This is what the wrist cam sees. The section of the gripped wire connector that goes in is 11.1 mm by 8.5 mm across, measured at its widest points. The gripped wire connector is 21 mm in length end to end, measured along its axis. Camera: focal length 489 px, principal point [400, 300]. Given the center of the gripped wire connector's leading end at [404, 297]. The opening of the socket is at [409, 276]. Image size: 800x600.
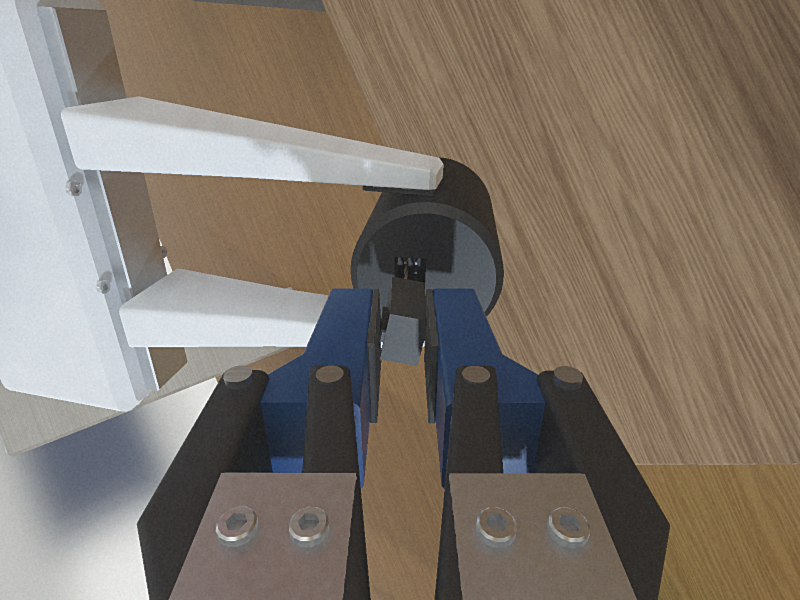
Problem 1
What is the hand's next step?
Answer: Tilt the gripped wire connector's rear end 6° to the left, pivoting on its tip. Turn it 10° anticlockwise, as seen from its rear end. Shift the gripped wire connector 1.5 mm toward the viewer. Then guide it straight in.

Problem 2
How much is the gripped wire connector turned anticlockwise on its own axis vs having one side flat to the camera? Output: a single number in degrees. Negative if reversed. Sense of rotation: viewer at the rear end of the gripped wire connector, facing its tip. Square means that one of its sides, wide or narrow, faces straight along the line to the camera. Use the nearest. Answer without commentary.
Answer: -12

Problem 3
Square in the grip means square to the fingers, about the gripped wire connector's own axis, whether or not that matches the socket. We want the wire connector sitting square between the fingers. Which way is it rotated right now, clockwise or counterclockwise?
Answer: Right now it's rotated clockwise, by 12°.

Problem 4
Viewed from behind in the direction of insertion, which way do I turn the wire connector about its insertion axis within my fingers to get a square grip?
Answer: Anticlockwise
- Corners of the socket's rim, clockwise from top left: [394, 257], [426, 258], [424, 295], [394, 293]
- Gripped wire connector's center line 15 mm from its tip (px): [404, 326]
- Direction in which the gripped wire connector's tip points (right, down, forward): [0.01, -0.48, 0.88]
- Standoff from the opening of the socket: 10.1 mm
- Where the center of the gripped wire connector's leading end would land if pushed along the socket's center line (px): [407, 280]
